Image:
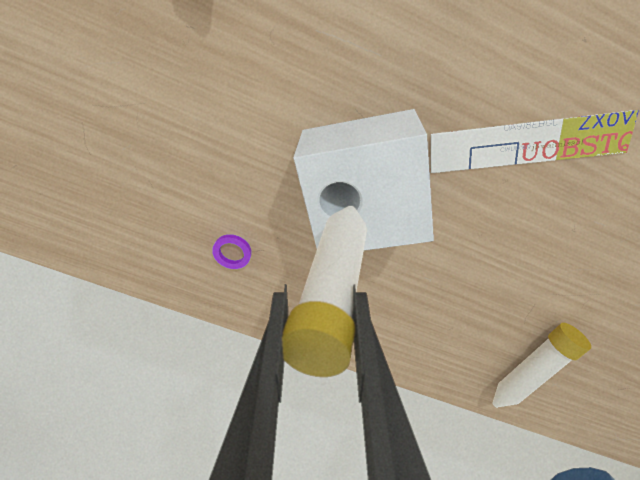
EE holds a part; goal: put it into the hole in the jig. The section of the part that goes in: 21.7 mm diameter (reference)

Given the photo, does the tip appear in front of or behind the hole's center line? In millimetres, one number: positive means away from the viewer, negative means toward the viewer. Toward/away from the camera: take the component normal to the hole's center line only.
4.5
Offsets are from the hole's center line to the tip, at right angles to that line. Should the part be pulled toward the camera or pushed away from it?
pulled
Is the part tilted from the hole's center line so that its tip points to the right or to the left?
Right
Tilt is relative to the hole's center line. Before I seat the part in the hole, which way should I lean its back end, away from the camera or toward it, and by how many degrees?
Toward the camera, by 3 degrees.
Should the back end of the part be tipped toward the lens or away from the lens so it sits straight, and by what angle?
Toward the lens, 3°
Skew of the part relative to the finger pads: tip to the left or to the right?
Right
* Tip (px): [350, 210]
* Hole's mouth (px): [339, 201]
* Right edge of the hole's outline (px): [360, 202]
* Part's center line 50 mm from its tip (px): [336, 266]
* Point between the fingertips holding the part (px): [319, 299]
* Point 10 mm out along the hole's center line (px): [339, 210]
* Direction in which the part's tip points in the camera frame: [0.19, -0.57, 0.80]
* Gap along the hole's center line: 1.0 mm
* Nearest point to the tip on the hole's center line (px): [339, 202]
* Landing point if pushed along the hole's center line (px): [350, 209]
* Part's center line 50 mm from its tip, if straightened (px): [350, 263]
